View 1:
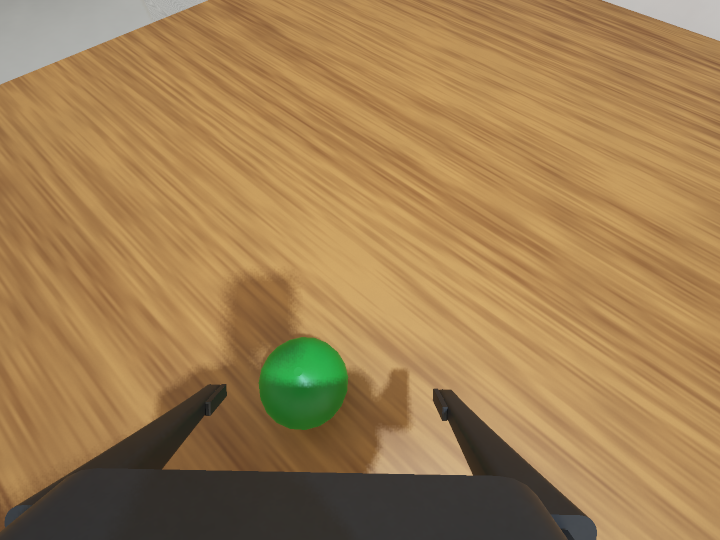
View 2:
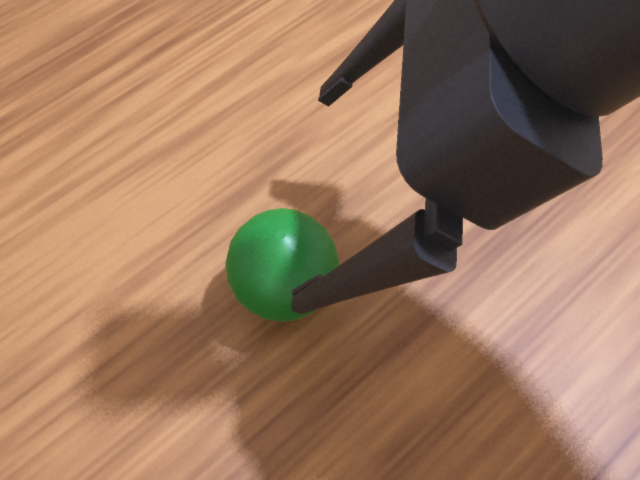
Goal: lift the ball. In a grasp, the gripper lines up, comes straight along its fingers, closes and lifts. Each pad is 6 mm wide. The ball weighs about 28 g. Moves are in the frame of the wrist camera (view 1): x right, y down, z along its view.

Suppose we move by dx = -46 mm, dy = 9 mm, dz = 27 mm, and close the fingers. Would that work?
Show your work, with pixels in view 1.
Open fingertips: [155, 388] and [329, 392]
Their height above the table: 24 mm
Way in: a finger hits the ball at [328, 402].
Answer: No.

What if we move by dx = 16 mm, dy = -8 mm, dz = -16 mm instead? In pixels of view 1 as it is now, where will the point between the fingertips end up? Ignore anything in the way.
[370, 385]

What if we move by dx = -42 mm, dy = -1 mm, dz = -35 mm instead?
[189, 427]

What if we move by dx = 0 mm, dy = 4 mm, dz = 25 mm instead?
[334, 382]

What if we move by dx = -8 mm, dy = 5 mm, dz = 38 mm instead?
[322, 375]
